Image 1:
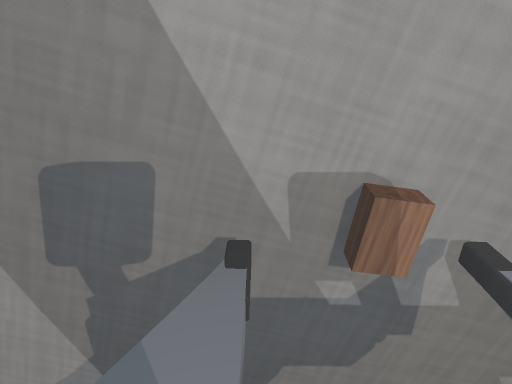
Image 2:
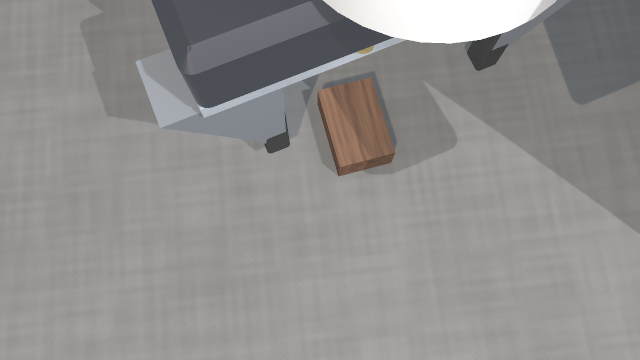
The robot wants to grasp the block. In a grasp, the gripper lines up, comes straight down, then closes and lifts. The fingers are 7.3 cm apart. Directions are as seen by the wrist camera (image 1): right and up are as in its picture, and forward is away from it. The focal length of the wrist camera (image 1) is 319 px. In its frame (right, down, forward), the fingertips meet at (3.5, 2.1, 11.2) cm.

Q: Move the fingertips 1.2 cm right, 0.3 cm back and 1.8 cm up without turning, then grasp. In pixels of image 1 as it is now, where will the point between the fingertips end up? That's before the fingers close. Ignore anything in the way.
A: (392, 200)

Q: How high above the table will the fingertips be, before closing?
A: 0.8 cm

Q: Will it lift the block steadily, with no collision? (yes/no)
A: yes
